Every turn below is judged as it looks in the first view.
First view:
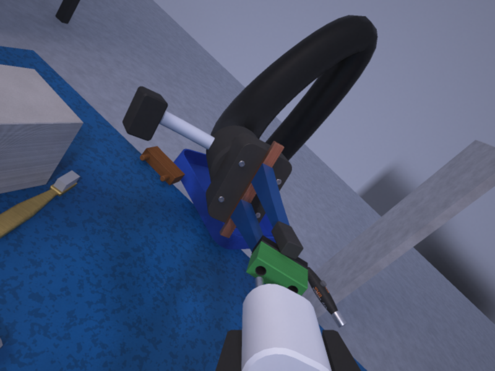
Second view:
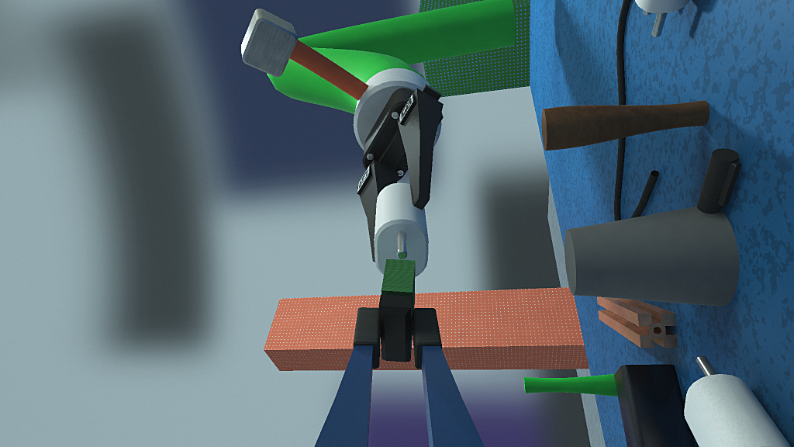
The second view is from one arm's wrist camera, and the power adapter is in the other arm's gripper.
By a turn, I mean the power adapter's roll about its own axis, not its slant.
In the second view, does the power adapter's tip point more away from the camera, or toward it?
Toward

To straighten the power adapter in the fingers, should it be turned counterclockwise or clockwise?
Counterclockwise
